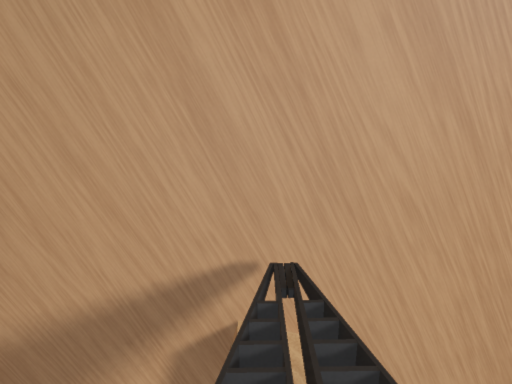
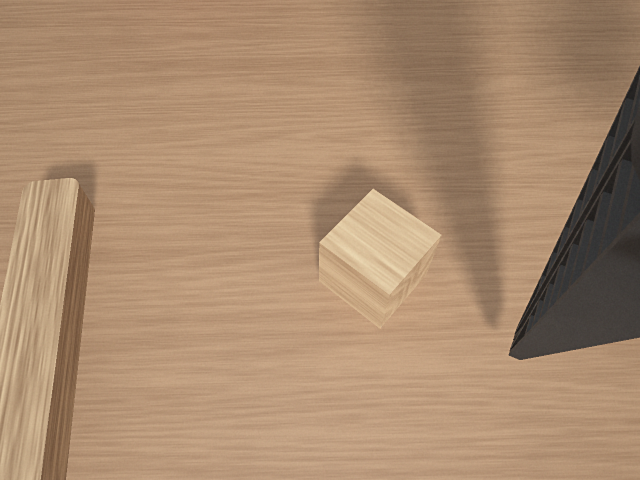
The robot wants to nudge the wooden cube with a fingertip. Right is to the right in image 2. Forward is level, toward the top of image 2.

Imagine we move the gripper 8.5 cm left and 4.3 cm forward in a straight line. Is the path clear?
No
